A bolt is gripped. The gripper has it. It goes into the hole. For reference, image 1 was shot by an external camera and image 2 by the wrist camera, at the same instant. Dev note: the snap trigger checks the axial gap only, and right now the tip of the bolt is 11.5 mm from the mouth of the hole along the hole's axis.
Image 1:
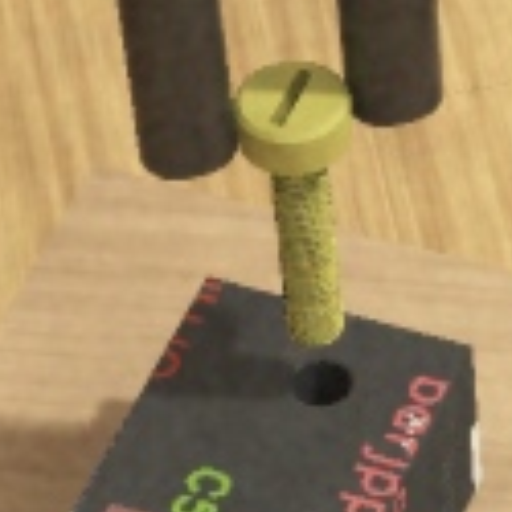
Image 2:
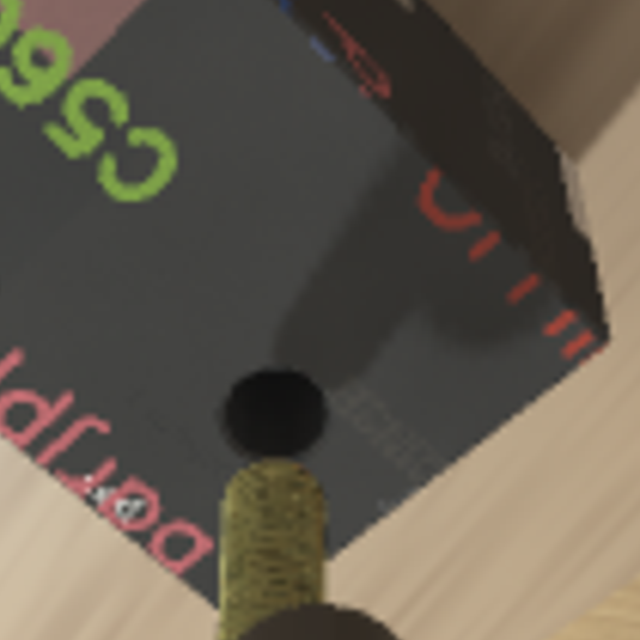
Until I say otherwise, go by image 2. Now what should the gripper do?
It's lined up and straight, so push it straight in.
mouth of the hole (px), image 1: [321, 381]
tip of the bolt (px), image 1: [315, 326]
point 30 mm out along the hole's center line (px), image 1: [306, 235]
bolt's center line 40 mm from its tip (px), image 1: [293, 123]
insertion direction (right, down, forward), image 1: [0.07, 0.69, 0.72]
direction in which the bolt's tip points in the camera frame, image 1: [0.07, 0.69, 0.72]
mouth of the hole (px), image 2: [276, 417]
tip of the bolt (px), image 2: [274, 501]
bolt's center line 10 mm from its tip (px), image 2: [273, 580]
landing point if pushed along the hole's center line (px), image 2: [276, 417]
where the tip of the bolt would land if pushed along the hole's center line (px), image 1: [321, 381]
